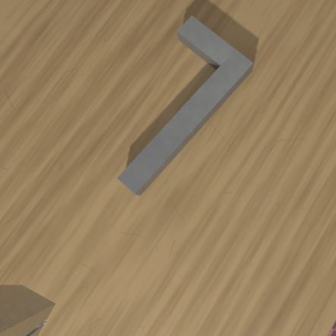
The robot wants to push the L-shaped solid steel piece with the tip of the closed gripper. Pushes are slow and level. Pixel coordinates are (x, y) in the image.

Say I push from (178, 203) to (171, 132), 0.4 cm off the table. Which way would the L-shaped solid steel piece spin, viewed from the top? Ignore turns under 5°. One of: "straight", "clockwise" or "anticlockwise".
clockwise
